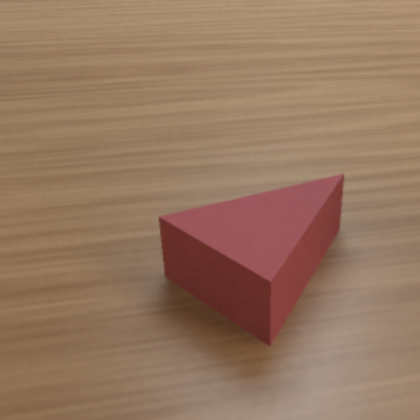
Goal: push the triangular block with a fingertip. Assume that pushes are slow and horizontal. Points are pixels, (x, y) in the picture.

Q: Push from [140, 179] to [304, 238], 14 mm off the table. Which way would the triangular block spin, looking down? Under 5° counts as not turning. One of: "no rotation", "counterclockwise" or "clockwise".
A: clockwise

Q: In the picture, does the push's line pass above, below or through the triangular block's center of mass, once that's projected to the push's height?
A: Above it

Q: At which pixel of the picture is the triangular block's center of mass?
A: [261, 250]
